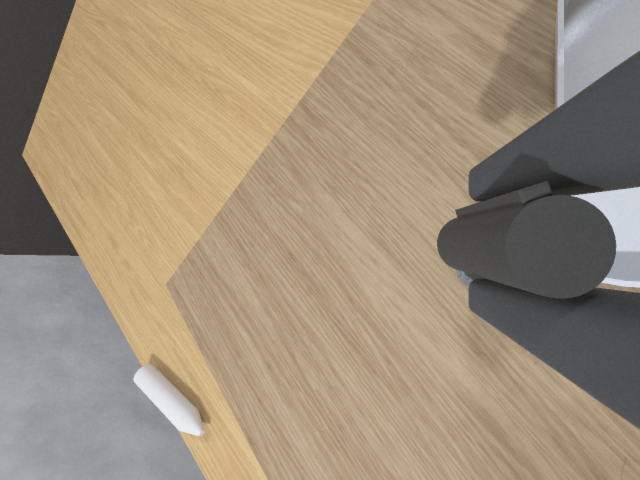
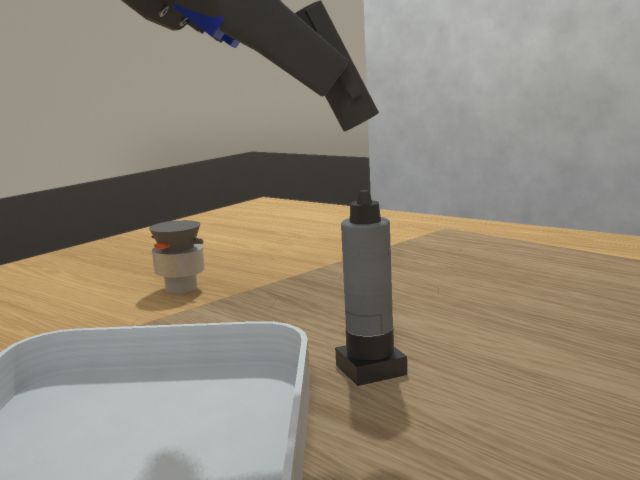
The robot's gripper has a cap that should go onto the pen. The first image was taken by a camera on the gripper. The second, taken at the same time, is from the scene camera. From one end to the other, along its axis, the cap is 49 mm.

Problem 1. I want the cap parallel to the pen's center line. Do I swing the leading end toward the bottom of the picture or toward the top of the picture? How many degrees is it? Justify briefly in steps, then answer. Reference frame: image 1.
Leading end at [464, 243]
30 mm back along its center line: [508, 245]
If it were straight, that would be at [441, 237]
The difference has a component of 9.0 px toward the bottom of the picture
At about 4.64 px/mm, that's 9.0 / 4.64 = 1.9 mm
Its rear end leans asin(1.9 / 30) = 4° that way, so its leading end points toward the top of the picture
Answer: down, 4°

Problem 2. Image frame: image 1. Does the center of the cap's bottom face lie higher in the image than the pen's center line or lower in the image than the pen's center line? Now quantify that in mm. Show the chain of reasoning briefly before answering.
Leading end at [464, 243], pen at [478, 265]
Gap along the axis ≈ 29.2 mm
Pushed straight on, it lands at [478, 247]
Its miss has a component of 18.2 px toward the top of the picture
Scale that way ≈ 2.75 px/mm
Offset = 18.2 / 2.75 = 6.6 mm
Answer: higher, 6.6 mm

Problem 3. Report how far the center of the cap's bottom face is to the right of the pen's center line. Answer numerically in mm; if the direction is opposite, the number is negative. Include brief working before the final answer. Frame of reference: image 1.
Leading end at [464, 243], pen at [478, 265]
Gap along the axis ≈ 29.2 mm
Pushed straight on, it lands at [478, 247]
Its miss has a component of 1.2 px to the right
Scale that way ≈ 2.99 px/mm
Offset = 1.2 / 2.99 = 0.4 mm
Answer: +0.4
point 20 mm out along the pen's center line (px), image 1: [469, 265]
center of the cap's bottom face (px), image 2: [361, 122]
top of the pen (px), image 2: [364, 190]
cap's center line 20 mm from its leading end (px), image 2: [338, 77]
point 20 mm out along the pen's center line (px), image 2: [362, 143]
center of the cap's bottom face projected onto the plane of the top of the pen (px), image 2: [364, 193]
